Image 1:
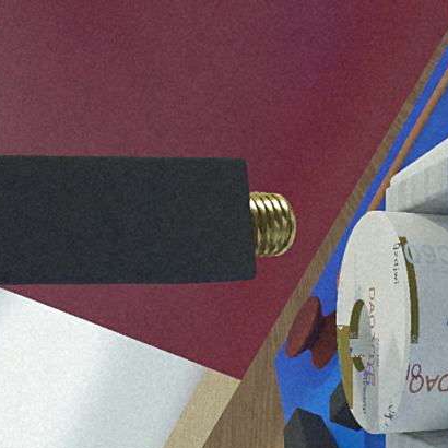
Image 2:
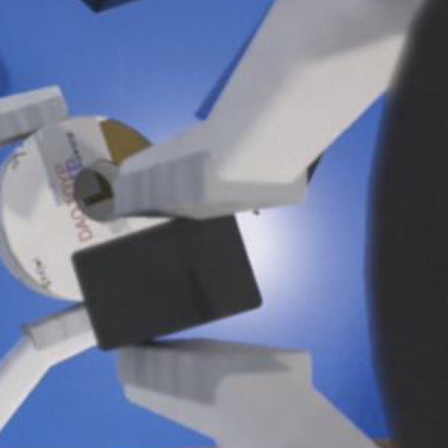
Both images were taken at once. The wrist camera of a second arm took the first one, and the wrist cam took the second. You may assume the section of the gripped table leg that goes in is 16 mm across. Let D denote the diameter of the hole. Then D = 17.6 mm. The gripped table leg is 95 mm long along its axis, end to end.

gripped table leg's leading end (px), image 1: (276, 224)
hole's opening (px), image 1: (359, 335)
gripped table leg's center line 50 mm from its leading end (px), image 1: (73, 224)
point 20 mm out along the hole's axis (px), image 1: (276, 336)
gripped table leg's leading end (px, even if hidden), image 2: (203, 267)
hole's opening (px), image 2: (103, 191)
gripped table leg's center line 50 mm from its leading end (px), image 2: (176, 275)
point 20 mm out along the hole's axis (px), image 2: (126, 182)
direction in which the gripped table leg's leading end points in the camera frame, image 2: [0.22, -0.02, 0.97]
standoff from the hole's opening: 18 mm
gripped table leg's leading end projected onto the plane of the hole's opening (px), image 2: (178, 269)
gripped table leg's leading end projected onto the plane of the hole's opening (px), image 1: (344, 228)
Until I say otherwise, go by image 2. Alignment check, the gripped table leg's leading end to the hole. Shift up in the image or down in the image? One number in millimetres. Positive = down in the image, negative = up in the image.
-26
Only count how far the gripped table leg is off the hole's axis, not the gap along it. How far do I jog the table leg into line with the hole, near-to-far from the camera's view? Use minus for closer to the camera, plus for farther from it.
-17 mm
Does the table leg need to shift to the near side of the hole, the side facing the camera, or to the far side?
near
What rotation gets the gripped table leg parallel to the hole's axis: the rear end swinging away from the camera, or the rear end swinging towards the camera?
away
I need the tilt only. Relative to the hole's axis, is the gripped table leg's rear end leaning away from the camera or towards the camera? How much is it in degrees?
towards, 31°
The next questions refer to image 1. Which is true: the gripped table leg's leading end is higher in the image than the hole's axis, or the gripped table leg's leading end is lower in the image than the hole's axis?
higher
